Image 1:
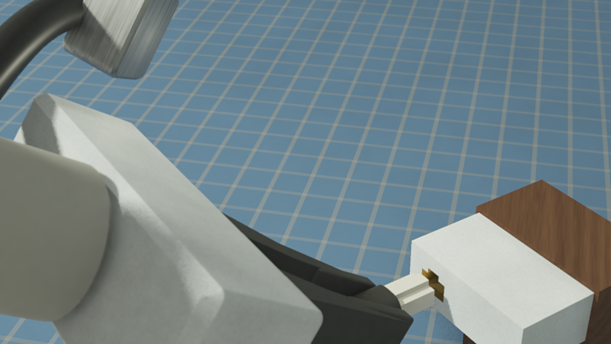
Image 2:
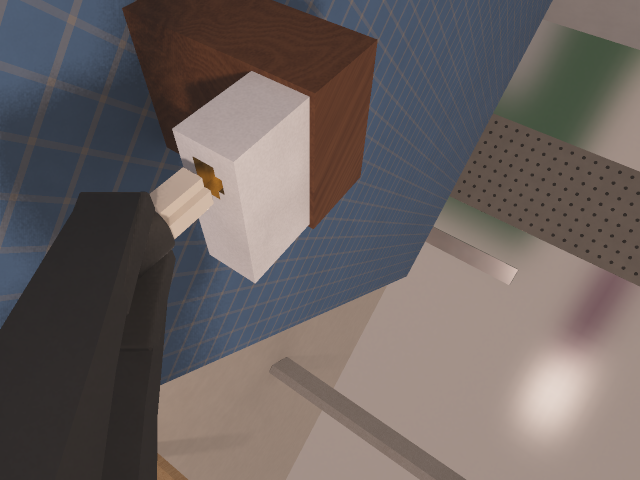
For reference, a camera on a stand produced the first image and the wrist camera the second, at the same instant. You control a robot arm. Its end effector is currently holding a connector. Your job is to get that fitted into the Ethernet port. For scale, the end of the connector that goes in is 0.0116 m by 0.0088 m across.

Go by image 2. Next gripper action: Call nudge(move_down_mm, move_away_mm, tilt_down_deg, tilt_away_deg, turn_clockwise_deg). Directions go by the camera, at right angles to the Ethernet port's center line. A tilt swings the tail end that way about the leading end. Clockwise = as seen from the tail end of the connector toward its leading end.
nudge(-0.2, 0.2, 0, 0, 0)
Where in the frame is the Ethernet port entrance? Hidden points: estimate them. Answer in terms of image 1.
(432, 285)
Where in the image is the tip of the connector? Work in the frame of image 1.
(423, 288)
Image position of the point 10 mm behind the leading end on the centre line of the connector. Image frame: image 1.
(401, 298)
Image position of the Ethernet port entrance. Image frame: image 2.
(206, 178)
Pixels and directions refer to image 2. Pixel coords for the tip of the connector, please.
(197, 187)
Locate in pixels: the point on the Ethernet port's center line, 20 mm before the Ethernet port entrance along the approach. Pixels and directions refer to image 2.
(151, 225)
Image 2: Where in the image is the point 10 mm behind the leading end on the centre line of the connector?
(169, 210)
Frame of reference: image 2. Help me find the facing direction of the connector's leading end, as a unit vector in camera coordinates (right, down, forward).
[0.57, -0.65, 0.50]
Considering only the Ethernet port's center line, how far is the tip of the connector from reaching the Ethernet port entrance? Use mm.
3.9 mm
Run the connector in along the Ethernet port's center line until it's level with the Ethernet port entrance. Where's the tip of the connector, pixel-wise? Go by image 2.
(207, 178)
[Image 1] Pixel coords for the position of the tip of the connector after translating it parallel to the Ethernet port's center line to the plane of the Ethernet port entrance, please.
(432, 284)
